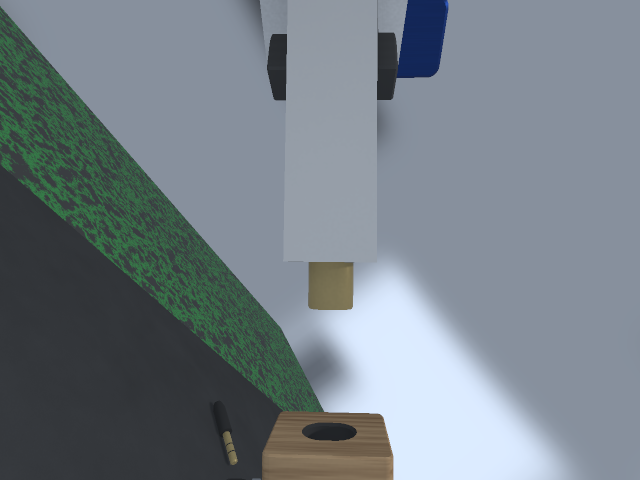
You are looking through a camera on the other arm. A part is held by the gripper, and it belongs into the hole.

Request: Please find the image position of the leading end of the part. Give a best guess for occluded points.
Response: [330, 308]

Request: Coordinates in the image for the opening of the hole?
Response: [329, 431]

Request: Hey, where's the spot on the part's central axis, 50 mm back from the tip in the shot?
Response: [332, 92]

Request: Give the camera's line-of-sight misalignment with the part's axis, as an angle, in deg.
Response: 84°

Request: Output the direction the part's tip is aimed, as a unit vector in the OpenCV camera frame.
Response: [-0.01, 1.00, -0.06]

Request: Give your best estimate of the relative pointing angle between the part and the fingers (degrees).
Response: 19°

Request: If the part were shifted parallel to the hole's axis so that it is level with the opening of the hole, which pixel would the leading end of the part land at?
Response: [329, 431]

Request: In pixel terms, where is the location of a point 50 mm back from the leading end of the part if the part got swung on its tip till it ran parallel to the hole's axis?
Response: [332, 92]

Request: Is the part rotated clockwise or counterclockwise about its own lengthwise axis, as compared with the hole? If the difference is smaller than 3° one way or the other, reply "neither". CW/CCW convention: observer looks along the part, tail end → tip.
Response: neither

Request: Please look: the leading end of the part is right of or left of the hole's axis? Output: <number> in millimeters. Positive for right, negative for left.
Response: 0

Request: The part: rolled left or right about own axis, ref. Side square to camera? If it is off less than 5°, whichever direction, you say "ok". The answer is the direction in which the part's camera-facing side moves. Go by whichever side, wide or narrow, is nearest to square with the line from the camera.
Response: ok
